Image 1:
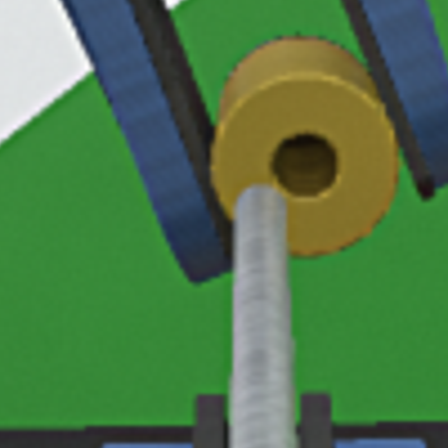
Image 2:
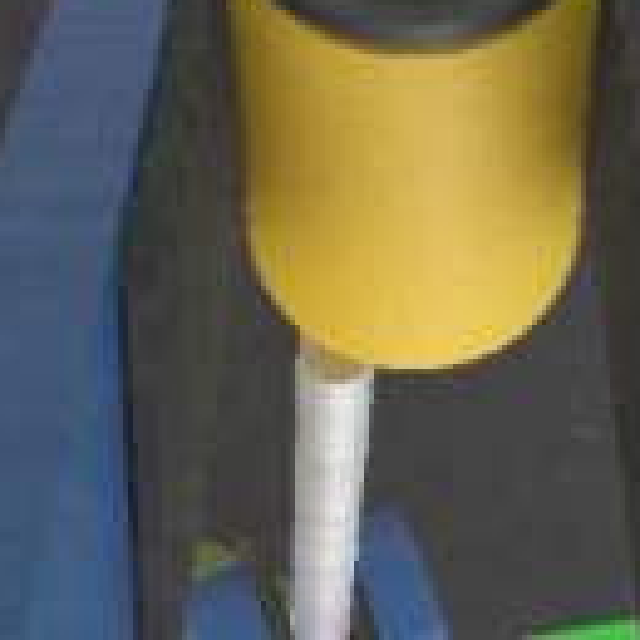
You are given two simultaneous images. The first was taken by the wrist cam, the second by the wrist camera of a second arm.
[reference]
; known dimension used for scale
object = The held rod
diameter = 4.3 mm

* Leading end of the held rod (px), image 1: (261, 208)
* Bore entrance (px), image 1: (305, 166)
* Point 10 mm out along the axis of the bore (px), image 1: (308, 190)
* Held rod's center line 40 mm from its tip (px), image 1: (263, 436)
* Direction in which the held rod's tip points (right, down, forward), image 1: [-0.02, -0.30, 0.95]
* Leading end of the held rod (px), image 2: (337, 344)
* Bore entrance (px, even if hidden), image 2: (413, 215)
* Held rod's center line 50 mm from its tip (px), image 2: (320, 617)
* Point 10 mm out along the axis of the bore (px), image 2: (413, 319)
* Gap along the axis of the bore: 12 mm
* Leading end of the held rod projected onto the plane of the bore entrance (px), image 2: (332, 223)
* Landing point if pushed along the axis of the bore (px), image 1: (261, 179)

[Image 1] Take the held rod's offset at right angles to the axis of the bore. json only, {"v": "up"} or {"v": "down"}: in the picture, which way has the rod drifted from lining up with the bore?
{"v": "down"}

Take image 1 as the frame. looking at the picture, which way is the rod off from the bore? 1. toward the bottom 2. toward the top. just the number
1

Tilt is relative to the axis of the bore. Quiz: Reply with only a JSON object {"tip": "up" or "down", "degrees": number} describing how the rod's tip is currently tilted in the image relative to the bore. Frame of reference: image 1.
{"tip": "up", "degrees": 8}

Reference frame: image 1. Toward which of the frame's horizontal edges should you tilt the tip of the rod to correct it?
Toward the bottom edge

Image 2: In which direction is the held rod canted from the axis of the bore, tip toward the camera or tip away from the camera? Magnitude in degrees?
Toward, 8°
